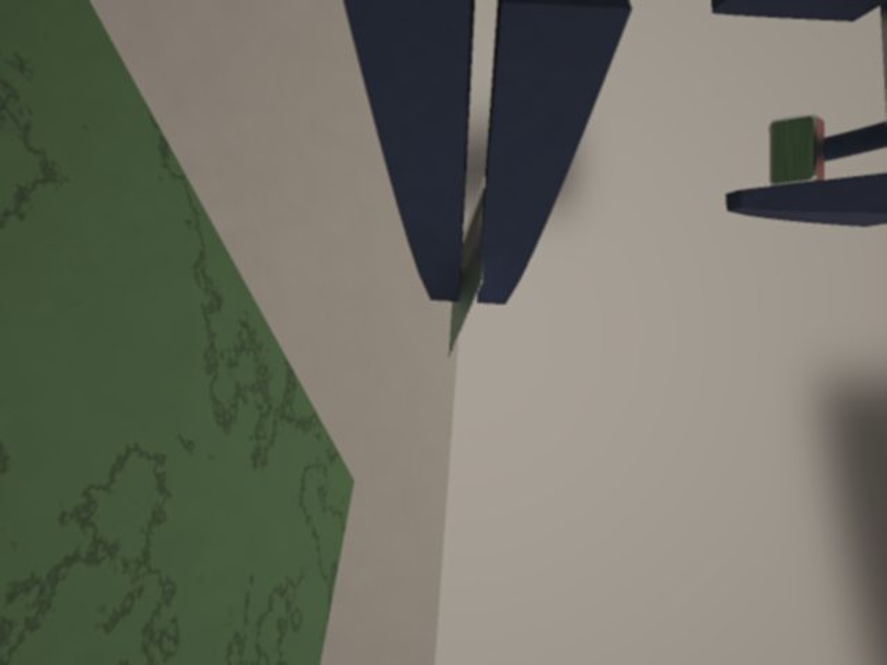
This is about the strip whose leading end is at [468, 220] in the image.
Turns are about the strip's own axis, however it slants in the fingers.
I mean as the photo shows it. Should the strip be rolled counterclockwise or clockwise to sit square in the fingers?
counterclockwise

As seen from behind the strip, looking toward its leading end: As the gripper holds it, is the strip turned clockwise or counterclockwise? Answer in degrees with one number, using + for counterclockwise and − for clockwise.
-13

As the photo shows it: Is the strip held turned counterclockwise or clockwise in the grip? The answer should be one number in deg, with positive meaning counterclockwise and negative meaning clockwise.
-13
